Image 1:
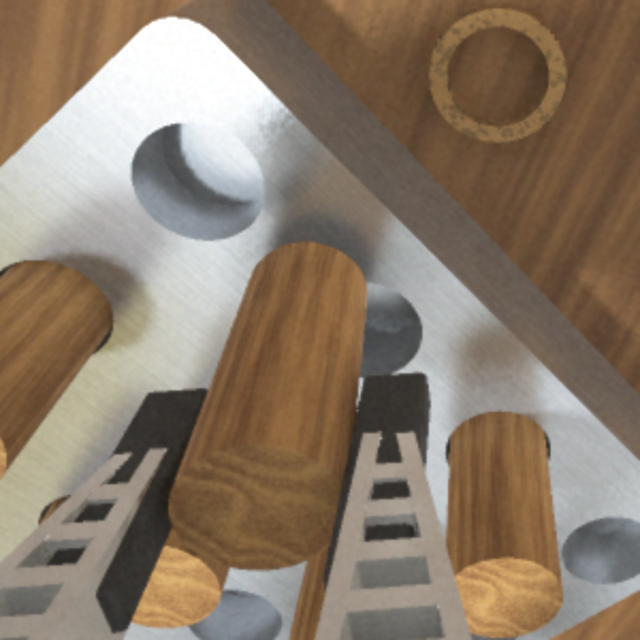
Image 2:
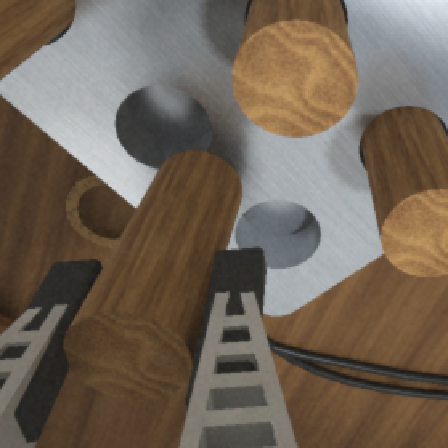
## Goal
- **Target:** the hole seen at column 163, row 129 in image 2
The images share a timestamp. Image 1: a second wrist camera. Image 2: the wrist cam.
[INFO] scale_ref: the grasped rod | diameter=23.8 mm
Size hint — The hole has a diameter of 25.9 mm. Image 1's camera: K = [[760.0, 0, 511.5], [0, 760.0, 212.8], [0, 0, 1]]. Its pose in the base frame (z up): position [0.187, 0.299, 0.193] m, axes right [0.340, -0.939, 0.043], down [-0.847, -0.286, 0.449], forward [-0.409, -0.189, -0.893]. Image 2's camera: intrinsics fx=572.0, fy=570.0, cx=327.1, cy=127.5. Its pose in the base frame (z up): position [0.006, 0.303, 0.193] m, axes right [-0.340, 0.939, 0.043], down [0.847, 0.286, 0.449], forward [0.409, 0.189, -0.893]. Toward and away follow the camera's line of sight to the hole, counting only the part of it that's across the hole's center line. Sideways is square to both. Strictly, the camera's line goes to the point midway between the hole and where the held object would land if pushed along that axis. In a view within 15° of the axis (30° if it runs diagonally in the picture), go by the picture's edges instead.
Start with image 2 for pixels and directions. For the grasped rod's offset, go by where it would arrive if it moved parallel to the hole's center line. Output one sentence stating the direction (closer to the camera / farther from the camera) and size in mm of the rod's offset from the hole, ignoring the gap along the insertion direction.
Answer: The rod is 9.9 mm farther from the camera.
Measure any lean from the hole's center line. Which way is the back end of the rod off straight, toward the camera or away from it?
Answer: Away from the camera, by 2.4°.
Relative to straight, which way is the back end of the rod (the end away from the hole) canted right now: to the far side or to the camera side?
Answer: Far side
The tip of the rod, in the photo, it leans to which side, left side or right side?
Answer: right
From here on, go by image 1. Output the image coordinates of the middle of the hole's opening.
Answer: [364, 331]
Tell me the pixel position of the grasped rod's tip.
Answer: [308, 293]
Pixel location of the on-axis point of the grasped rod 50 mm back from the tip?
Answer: [267, 475]
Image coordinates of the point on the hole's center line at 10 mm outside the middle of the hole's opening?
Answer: [357, 360]
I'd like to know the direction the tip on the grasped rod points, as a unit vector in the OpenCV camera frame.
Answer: [-0.12, -0.44, 0.89]
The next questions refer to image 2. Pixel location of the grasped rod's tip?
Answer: [199, 188]
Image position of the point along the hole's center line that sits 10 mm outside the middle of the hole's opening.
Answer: [155, 146]
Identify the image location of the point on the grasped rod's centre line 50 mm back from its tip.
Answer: [139, 330]
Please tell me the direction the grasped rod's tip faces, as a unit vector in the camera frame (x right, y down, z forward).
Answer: [0.03, -0.46, 0.89]
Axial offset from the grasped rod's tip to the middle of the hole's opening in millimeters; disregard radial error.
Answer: 6.9 mm
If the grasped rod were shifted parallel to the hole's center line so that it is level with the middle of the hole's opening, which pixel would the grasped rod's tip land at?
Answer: [203, 175]
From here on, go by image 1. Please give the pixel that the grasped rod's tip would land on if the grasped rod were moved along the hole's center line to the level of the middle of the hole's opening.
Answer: [314, 275]
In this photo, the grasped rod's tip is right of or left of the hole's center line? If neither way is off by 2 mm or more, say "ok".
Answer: Left
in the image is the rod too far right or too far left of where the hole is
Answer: too far left
